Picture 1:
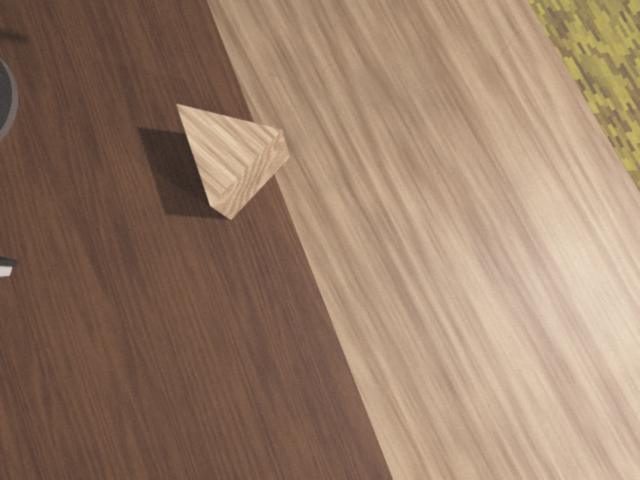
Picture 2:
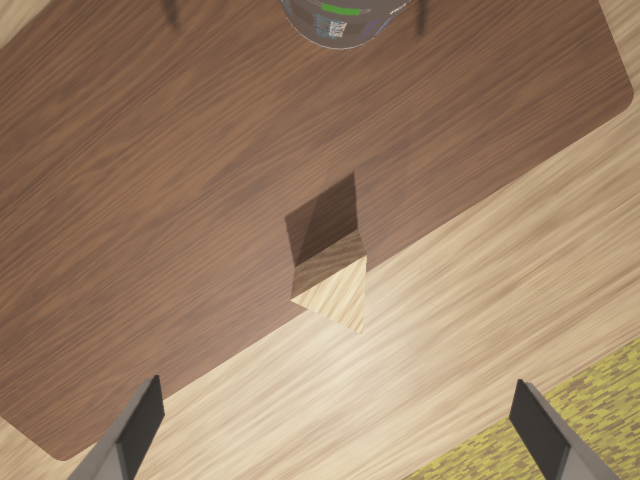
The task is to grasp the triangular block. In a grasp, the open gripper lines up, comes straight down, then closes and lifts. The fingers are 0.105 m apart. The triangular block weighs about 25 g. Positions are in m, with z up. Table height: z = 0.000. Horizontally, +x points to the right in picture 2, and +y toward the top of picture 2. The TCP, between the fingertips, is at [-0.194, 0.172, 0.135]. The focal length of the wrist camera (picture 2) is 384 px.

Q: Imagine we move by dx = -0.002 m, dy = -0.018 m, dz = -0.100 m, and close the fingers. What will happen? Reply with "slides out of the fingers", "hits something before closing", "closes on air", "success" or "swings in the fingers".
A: success

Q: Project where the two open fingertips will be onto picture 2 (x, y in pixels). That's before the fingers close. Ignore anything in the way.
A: [230, 292] and [417, 294]

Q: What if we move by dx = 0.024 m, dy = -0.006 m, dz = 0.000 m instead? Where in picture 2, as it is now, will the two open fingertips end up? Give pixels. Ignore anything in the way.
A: [245, 409] and [588, 412]

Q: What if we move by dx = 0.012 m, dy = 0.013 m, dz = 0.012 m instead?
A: [183, 387] and [587, 391]
